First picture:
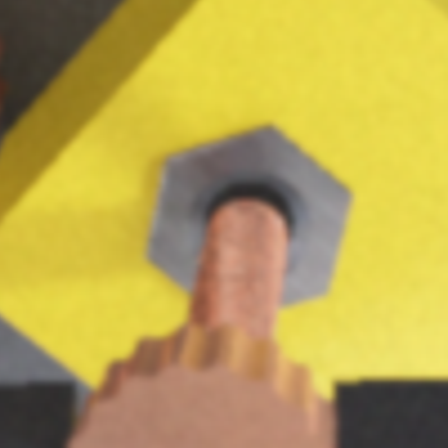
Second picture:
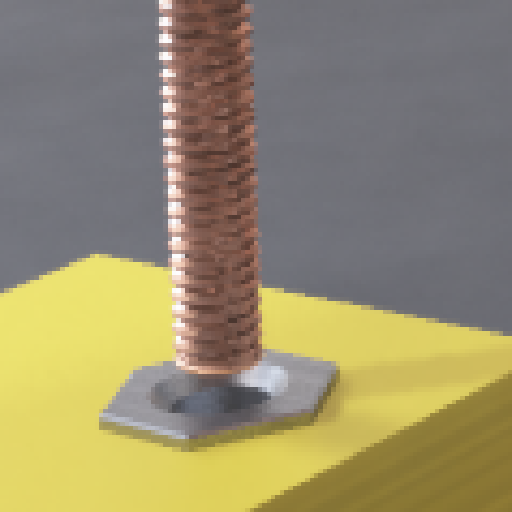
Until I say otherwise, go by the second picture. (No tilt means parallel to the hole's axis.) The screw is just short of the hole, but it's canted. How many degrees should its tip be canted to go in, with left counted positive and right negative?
-4°

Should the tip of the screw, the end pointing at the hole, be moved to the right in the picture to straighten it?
Yes

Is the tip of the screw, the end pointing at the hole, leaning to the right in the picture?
No

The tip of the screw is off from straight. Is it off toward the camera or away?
away
